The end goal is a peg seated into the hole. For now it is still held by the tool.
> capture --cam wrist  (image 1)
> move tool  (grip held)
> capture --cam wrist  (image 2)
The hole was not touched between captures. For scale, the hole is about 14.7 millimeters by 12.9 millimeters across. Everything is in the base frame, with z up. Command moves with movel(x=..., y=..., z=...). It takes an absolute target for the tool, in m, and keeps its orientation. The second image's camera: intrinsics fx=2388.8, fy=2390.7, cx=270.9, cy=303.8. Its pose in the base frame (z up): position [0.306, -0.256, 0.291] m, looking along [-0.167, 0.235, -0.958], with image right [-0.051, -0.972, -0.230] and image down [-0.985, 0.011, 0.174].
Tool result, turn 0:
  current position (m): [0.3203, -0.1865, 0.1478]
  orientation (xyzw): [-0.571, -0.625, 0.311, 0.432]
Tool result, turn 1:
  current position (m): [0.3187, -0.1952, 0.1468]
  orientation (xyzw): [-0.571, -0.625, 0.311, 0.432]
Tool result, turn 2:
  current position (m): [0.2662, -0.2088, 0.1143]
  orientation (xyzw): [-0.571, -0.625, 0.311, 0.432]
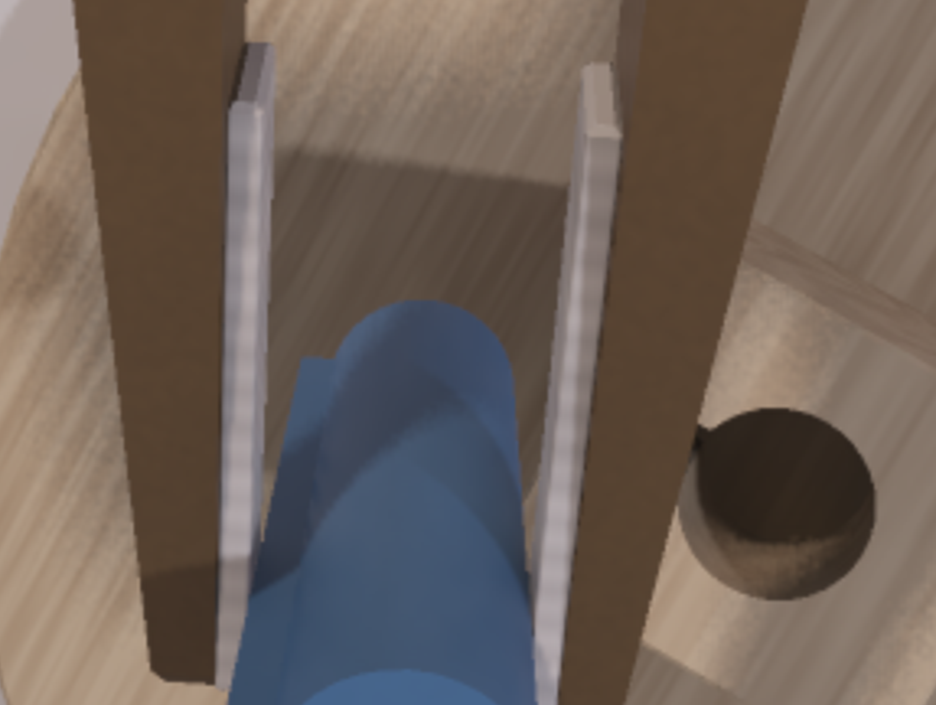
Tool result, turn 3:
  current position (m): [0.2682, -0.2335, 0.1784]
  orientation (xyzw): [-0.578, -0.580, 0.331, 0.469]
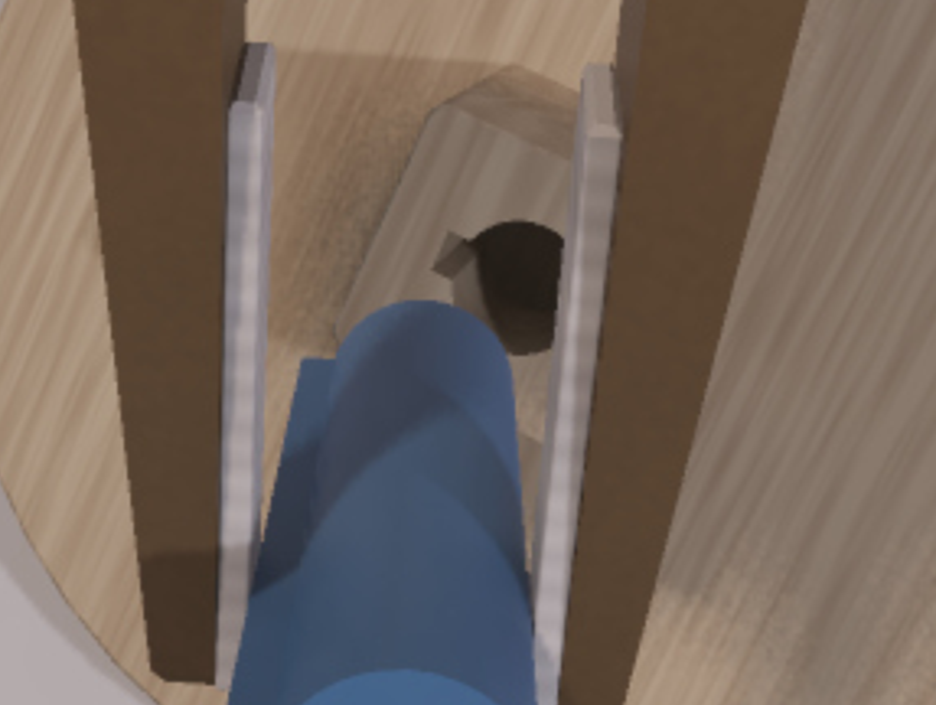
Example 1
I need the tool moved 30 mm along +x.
movel(x=0.2982, y=-0.2335, z=0.1784)
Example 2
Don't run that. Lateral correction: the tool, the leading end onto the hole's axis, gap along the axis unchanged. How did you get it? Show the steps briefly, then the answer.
Now at [0.2682, -0.2335, 0.1784]
Move by [-0.0061, 0.0037, 0.0000]
x: 0.2682 - 0.0061 = 0.2621
y: -0.2335 + 0.0037 = -0.2298
z: 0.1784 + 0.0000 = 0.1784
Answer: movel(x=0.2621, y=-0.2298, z=0.1784)
